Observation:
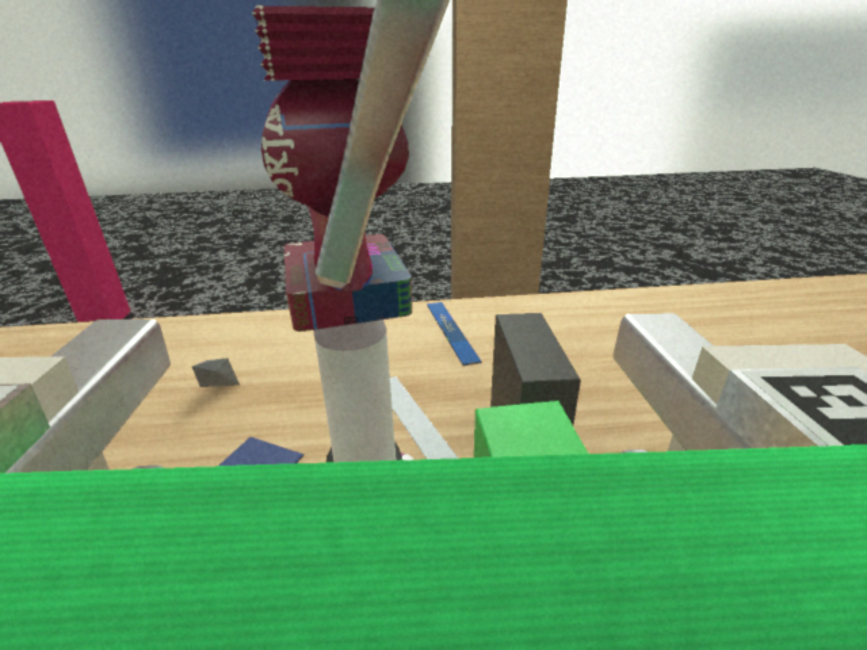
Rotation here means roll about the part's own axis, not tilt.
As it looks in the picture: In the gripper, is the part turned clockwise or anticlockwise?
anticlockwise
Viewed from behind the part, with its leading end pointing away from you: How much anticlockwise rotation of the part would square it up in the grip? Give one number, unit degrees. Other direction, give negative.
-9
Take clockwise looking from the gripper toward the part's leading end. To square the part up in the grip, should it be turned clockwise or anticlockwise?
clockwise
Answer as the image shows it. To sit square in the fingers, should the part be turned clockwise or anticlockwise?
clockwise
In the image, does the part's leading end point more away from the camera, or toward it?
away
